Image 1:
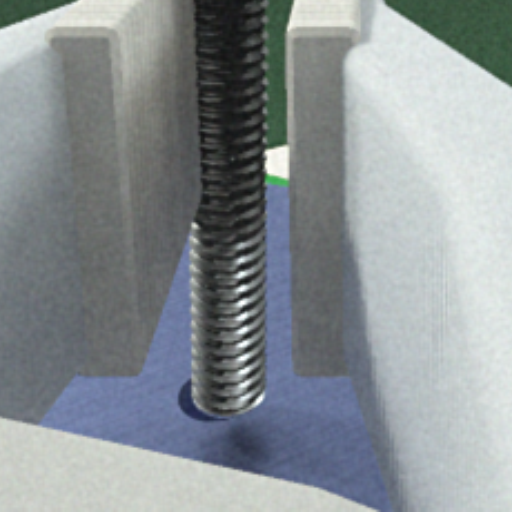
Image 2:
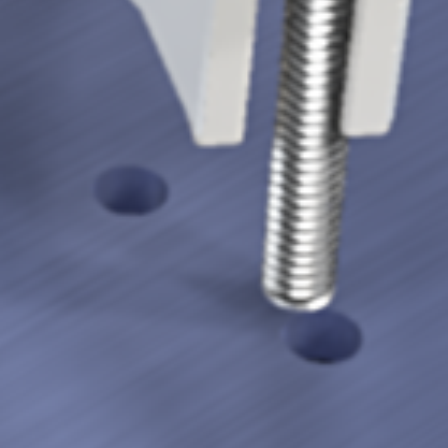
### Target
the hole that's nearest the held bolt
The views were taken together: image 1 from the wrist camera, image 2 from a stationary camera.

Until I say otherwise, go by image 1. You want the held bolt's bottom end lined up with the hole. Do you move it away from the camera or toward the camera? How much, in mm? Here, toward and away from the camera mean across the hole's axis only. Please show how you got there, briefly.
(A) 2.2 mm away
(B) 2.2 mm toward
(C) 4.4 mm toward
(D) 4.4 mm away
Image 1: tip at [229, 394], hole at [216, 394]
Image 2: tip at [298, 288], hole at [322, 336]
Let g be the gap along the axis, d the offset away from image 1's camera, and s the offset to the right in image 1
s ≈ 1.4 mm
In image 1 it looks -0.1 mm out along the axis: 0.78 g + 0.63 d = -0.1
In image 2 it looks 4.8 mm out along the axis: 0.74 g - 0.6 d - 0.3 s = 4.8
Solving: g = 3.5 mm, d = -4.4 mm
Answer: D

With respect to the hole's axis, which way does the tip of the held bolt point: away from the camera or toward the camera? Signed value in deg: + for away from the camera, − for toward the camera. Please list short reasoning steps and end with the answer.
If it were straight, the held bolt would be seen about 51° from end-on
It's seen about 51° from end-on
Its tail end leans 51 - 51 = 0°
Answer: 0

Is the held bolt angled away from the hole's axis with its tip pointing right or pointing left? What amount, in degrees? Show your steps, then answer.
Tip at [229, 394]
30 mm back along its center line: [227, 133]
If it were straight, that would be at [222, 132]
The difference has a component of 5.2 px right
At about 10.32 px/mm, that's 5.2 / 10.32 = 0.5 mm
Its tail end leans asin(0.5 / 30) = 1° that way, so its tip points left
Answer: 1° left
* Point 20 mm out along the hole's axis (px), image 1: [211, 233]
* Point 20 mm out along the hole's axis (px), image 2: [339, 193]
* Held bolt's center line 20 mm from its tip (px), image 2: [310, 143]
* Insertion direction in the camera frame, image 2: [-0.05, 0.78, 0.63]
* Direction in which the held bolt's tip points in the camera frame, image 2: [-0.03, 0.78, 0.63]
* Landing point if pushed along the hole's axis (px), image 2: [295, 311]
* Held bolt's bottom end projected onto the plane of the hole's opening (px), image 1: [229, 421]
